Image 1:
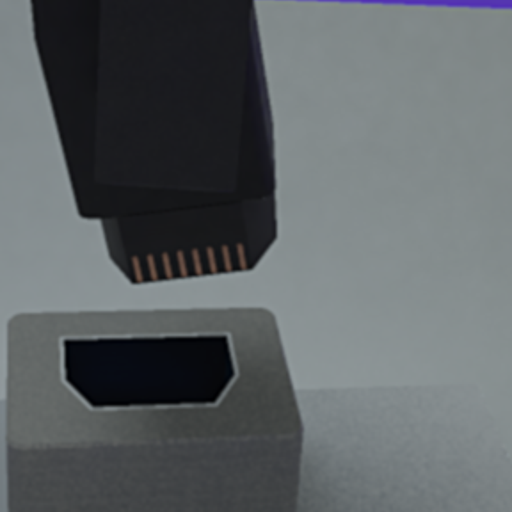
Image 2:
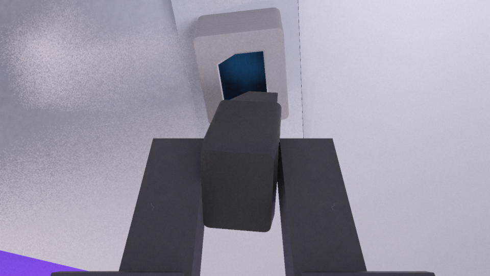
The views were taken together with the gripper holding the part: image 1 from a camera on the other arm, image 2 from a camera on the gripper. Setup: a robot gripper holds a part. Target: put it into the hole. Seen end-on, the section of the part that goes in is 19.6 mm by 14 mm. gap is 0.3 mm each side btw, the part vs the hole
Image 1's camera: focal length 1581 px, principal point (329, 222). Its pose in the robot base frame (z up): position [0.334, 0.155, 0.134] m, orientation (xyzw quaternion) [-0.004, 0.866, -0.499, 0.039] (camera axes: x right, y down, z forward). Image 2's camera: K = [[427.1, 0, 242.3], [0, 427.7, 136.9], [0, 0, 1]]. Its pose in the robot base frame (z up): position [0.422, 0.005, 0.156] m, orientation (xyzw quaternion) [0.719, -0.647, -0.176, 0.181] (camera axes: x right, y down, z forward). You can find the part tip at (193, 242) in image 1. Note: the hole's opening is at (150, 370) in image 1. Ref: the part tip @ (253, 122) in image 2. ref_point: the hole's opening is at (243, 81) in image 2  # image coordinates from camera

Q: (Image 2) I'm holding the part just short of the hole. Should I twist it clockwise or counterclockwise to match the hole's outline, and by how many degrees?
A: Counterclockwise, 7 degrees.
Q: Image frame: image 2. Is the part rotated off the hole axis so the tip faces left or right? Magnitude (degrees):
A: 6 deg right
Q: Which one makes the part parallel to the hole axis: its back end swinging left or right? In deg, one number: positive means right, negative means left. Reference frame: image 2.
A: 6
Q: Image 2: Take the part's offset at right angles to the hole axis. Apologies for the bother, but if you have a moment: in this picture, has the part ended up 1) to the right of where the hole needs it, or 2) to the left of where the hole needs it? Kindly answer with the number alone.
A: 1
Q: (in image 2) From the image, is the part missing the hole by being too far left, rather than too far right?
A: No
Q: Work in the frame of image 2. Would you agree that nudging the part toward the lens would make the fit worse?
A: No
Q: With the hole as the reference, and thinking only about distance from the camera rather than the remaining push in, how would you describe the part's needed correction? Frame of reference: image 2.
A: Closer to the camera
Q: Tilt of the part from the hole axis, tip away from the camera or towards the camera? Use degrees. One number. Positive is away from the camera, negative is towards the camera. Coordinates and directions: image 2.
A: 11
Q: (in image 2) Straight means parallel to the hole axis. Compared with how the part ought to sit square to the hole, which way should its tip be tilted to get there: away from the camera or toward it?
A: Toward it
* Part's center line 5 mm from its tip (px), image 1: (186, 207)
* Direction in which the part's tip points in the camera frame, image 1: [0.11, 0.81, 0.58]
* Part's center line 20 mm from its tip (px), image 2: (245, 153)
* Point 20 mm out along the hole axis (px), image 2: (243, 116)
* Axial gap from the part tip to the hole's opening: 1.62 cm
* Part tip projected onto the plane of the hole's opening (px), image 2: (252, 93)
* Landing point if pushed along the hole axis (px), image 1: (189, 358)
